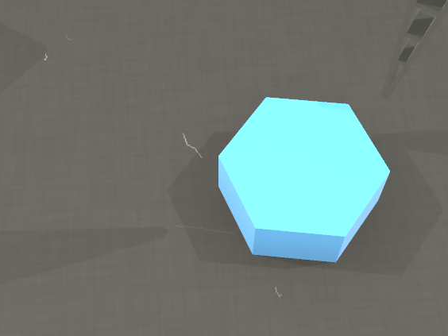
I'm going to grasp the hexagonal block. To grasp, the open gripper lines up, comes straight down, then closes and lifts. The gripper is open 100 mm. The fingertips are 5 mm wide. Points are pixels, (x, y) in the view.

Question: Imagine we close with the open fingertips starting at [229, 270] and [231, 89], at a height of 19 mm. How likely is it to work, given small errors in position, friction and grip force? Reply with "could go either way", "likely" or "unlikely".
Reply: unlikely
